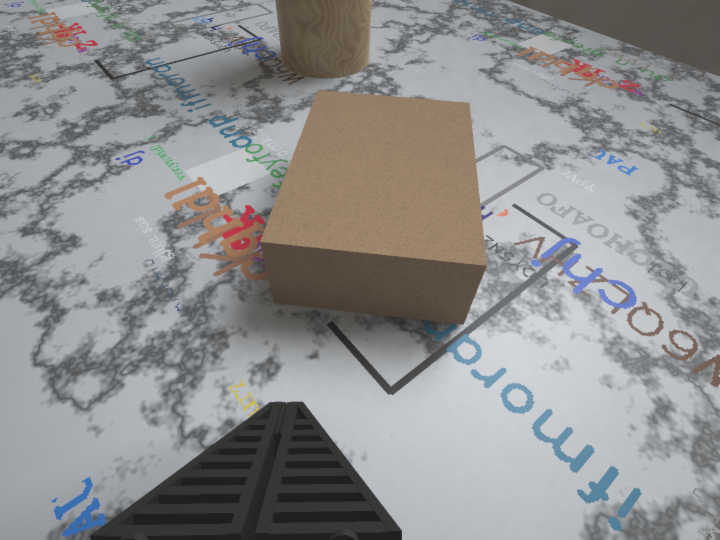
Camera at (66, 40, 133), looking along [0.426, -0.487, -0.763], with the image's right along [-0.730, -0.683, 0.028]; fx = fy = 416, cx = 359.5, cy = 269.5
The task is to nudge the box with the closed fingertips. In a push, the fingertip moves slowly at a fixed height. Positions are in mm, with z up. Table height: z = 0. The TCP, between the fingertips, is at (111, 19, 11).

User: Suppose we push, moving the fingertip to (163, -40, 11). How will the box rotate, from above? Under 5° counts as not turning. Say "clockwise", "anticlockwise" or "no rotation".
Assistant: clockwise
